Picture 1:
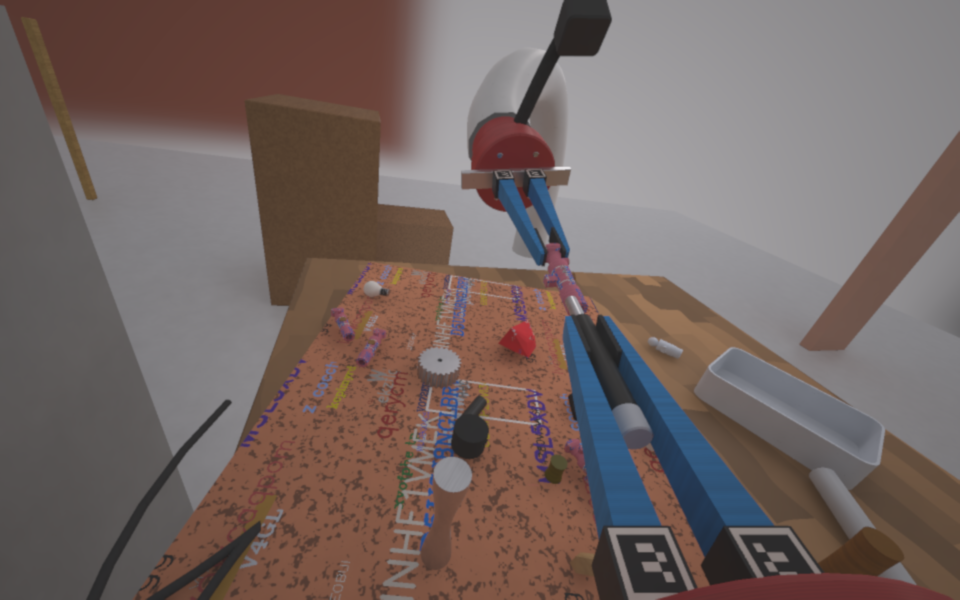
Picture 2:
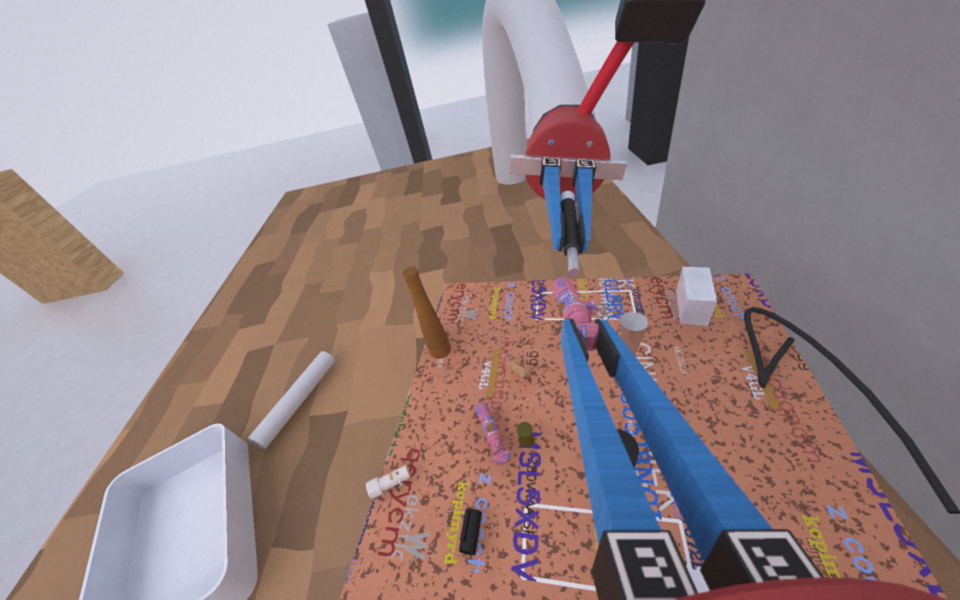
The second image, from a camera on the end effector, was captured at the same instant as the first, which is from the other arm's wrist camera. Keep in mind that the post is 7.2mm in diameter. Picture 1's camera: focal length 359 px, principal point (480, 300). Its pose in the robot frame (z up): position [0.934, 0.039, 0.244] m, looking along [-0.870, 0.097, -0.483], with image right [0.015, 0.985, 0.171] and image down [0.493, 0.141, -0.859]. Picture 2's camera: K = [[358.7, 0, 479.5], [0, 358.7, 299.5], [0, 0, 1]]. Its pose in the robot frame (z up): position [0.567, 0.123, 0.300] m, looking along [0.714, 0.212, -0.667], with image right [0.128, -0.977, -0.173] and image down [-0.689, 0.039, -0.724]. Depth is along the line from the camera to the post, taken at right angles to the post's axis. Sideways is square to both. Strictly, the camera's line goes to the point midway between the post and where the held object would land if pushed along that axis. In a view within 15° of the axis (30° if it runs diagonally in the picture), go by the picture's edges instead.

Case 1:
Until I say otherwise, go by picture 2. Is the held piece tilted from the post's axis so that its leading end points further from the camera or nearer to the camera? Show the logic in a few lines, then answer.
Leading end at (562, 286)
50 mm back along its center line: (581, 328)
If it were straight, that would be at (565, 346)
The difference has a component of 13.9 px nearer to the camera
At about 1.22 px/mm, that's 13.9 / 1.22 = 11.4 mm
Its rear end leans asin(11.4 / 50) = 13° that way, so its leading end points further from the camera
Answer: further

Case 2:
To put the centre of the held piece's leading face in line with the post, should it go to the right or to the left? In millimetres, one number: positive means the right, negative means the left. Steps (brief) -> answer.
Leading end at (562, 286), post at (574, 272)
Gap along the axis ≈ 3.9 mm
Pushed straight on, it lands at (562, 282)
Its miss has a component of 12.8 px to the left
Scale that way ≈ 1.6 px/mm
Offset = 12.8 / 1.6 = 8.0 mm
Answer: +8.0

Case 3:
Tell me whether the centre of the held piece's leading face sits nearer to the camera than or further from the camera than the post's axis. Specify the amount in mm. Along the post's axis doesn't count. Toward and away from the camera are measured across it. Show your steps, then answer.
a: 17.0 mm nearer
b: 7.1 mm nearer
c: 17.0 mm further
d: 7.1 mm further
Picture 2: leading end at (562, 286), post at (574, 272)
Picture 1: leading end at (577, 310), post at (570, 301)
Let g be the gap along the axis, d the offset away from picture 2's camera, and s the offset to the right in picture 2
s ≈ -8.0 mm
In picture 2 it looks 7.8 mm out along the axis: 0.64 g + 0.77 d + 0.02 s = 7.8
In picture 1 it looks -6.8 mm out along the axis: 0.54 g - 0.64 d + 0.55 s = -6.8
Solving: g = 3.9 mm, d = 7.1 mm
Answer: d

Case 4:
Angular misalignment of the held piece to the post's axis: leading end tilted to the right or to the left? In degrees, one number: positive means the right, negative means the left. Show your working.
Leading end at (562, 286)
50 mm back along its center line: (581, 328)
If it were straight, that would be at (565, 346)
The difference has a component of 17.7 px to the right
At about 1.92 px/mm, that's 17.7 / 1.92 = 9.2 mm
Its rear end leans asin(9.2 / 50) = 11° that way, so its leading end points to the left
Answer: -11

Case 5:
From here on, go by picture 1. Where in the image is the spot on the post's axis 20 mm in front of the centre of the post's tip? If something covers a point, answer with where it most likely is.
(563, 285)

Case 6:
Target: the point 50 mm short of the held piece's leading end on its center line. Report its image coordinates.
(554, 259)

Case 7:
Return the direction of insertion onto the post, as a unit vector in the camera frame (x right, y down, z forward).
[0.02, 0.49, -0.87]

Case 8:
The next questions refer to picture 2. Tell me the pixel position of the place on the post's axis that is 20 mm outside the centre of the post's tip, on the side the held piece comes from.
(576, 293)

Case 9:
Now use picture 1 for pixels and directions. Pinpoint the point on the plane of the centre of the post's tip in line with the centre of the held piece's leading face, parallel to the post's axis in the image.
(579, 313)

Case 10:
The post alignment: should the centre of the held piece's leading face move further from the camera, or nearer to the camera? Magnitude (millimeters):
nearer, 10.7 mm

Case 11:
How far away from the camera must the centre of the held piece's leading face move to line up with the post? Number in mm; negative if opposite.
-10.7

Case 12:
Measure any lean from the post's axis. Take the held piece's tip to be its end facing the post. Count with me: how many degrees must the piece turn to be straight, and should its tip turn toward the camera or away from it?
17 degrees, toward the camera.
